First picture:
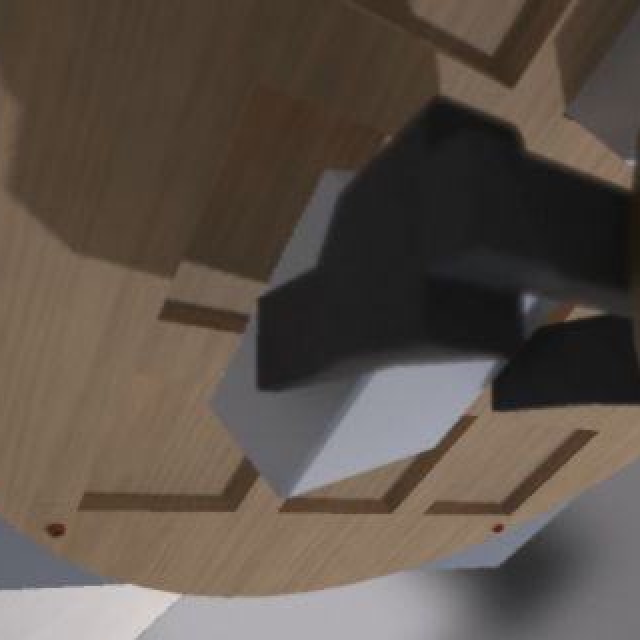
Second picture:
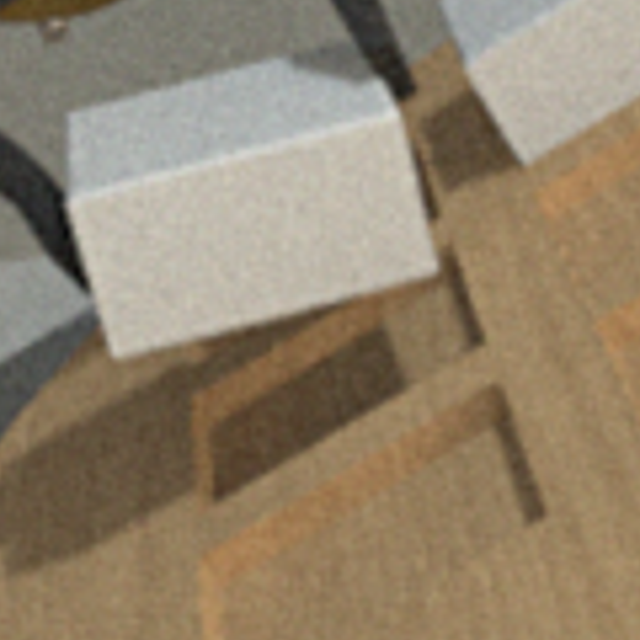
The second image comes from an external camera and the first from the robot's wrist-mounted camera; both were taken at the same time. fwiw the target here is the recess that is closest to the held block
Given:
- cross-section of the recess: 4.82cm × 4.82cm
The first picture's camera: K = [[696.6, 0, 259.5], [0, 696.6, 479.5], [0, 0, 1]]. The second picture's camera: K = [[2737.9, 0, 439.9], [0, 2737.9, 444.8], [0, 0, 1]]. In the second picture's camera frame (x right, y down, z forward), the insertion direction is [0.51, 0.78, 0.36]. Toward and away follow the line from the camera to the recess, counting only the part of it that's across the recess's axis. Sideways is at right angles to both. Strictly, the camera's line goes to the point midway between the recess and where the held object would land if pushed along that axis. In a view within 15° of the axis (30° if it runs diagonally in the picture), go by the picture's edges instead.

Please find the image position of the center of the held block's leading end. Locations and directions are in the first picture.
[348, 293]
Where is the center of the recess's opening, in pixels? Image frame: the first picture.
[307, 243]
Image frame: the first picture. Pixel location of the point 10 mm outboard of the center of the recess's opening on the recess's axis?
[326, 273]
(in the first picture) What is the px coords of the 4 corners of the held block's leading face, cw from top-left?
[324, 171], [486, 188], [363, 368], [210, 397]
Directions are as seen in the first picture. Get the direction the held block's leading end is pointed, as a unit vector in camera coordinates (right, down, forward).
[-0.56, -0.74, 0.37]
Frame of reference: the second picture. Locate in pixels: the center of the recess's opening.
[330, 372]
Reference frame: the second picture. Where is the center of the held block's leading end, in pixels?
[264, 269]
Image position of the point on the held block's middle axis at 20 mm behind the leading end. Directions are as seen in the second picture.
[229, 142]
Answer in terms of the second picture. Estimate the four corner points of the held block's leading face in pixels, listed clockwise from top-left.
[112, 264], [392, 188], [432, 276], [121, 360]
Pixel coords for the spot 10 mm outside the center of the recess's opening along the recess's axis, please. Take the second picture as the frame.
[294, 319]
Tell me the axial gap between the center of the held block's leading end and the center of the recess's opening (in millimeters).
18.4 mm
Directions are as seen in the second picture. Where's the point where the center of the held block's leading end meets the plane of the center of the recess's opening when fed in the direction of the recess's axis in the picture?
[329, 368]
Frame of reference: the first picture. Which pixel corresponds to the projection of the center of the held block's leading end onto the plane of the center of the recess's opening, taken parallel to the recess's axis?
[311, 236]
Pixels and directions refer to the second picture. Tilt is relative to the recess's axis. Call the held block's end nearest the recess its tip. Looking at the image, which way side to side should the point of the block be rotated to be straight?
Right
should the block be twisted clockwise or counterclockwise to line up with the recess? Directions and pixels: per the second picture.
clockwise
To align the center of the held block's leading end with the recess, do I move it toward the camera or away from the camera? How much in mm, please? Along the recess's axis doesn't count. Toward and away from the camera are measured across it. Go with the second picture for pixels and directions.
Toward, 1.7 mm
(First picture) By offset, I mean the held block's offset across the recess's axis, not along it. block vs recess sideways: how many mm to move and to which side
1.4 mm, left
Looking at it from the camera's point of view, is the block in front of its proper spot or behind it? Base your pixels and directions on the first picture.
front
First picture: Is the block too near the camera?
Yes
